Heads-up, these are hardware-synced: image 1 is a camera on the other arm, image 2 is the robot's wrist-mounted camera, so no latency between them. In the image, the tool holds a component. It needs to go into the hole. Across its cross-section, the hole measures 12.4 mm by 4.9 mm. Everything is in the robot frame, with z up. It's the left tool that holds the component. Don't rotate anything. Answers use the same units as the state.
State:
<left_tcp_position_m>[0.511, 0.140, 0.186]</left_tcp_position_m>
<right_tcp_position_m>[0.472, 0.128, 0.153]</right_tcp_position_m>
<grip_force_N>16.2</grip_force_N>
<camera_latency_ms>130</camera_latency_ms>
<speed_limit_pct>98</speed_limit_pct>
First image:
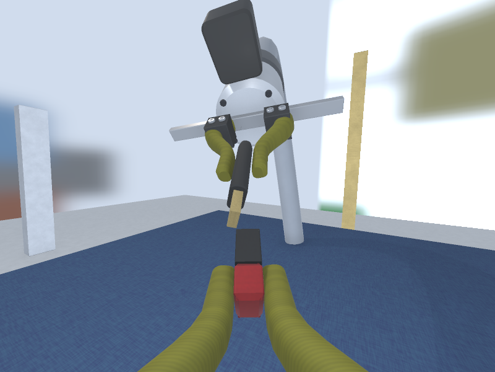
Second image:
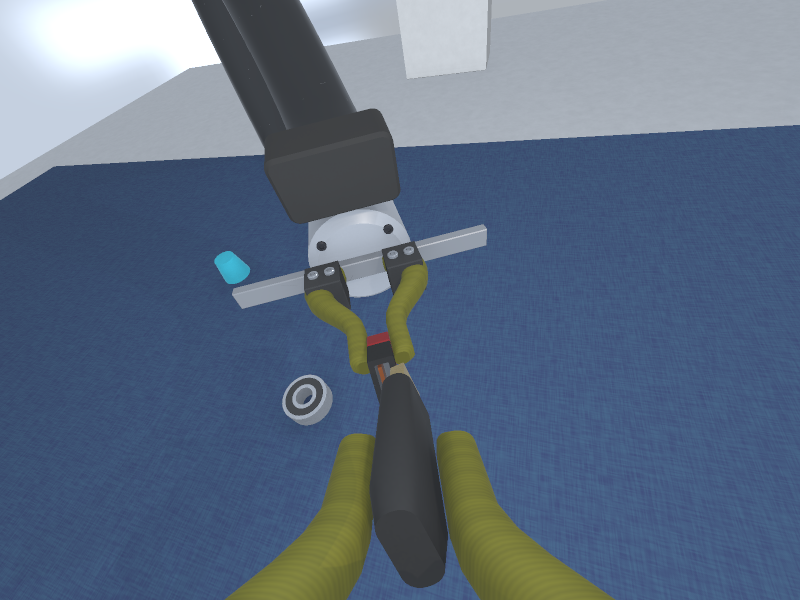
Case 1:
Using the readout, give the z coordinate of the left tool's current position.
0.186 m
